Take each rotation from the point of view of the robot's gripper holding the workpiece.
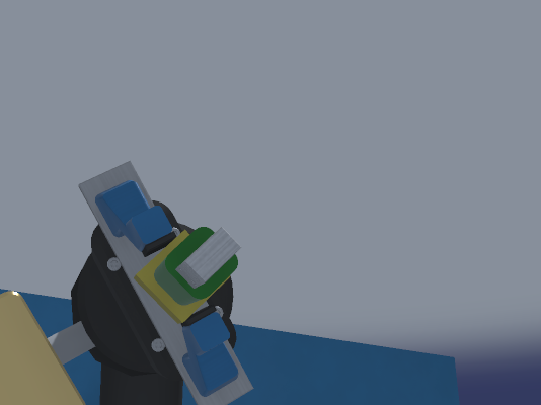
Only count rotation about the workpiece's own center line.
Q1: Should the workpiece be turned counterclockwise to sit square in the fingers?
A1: Yes
